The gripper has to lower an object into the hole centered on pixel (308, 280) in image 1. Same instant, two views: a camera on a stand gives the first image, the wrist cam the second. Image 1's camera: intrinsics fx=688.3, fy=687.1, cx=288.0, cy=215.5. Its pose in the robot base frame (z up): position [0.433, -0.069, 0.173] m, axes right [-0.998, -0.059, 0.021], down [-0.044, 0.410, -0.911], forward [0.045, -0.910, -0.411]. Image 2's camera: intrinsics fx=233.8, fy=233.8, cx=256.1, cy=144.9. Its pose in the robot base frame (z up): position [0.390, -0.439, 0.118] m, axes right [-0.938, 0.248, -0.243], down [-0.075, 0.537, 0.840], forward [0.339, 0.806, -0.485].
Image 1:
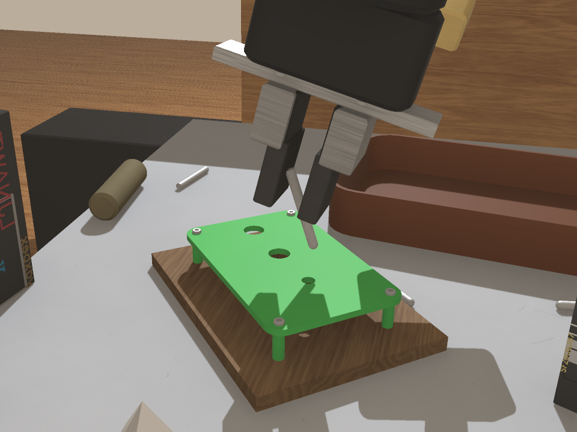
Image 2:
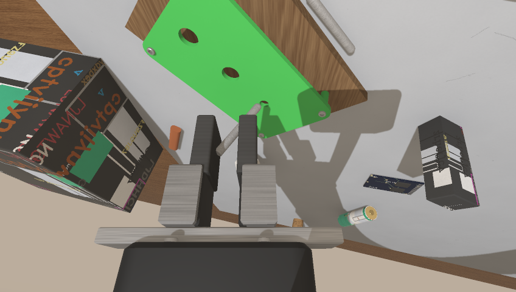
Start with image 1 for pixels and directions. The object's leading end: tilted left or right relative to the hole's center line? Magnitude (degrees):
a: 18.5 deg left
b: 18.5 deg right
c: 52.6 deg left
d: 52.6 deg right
b

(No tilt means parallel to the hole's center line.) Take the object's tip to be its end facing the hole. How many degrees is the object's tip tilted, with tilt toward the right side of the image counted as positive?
18.5°

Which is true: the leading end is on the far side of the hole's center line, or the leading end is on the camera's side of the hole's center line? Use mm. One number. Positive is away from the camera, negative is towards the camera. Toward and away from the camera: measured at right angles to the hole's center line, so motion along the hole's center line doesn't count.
10.7

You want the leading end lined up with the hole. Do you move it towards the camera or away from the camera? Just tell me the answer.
towards

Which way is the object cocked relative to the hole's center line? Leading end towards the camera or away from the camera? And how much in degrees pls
towards, 6.4 deg

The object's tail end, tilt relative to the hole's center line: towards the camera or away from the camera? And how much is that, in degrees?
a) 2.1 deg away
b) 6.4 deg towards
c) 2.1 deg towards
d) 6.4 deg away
d
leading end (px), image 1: (314, 248)
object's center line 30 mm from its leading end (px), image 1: (295, 186)
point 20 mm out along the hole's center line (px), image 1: (309, 239)
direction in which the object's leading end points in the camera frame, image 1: [0.29, 0.91, 0.28]
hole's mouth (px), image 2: (264, 103)
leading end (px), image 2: (259, 104)
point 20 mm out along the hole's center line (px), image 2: (256, 129)
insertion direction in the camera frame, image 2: [0.24, -0.84, 0.49]
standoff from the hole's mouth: 10.3 mm
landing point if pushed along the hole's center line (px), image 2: (263, 91)
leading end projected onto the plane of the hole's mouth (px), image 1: (313, 268)

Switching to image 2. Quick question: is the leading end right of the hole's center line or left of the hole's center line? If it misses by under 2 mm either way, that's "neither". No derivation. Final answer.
left

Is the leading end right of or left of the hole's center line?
left

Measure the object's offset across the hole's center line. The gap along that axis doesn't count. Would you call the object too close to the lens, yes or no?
Yes

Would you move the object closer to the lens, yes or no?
No
